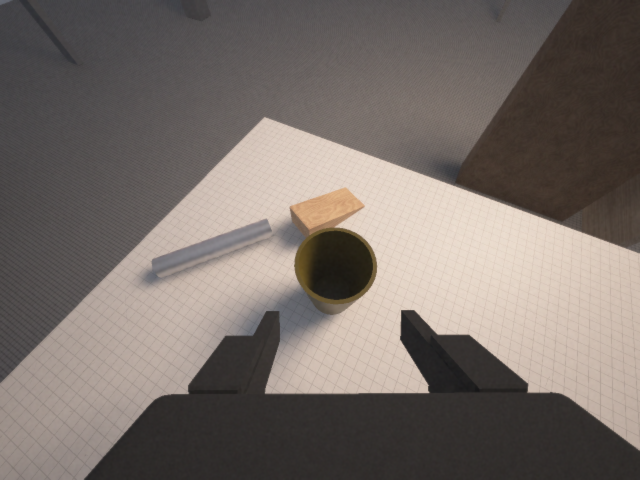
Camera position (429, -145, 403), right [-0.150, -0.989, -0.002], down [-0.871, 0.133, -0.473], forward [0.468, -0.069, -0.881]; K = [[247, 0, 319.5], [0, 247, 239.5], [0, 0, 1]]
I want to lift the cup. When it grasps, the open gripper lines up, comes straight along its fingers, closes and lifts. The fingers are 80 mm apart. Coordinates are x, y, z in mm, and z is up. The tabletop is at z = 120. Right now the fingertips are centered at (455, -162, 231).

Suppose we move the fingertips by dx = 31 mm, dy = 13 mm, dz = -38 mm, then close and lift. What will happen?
A finger hits the cup on the way in.

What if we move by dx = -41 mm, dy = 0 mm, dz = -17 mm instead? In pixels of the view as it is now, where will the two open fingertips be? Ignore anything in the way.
(288, 394) and (411, 394)

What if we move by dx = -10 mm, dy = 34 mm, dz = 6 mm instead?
(224, 348) and (354, 347)
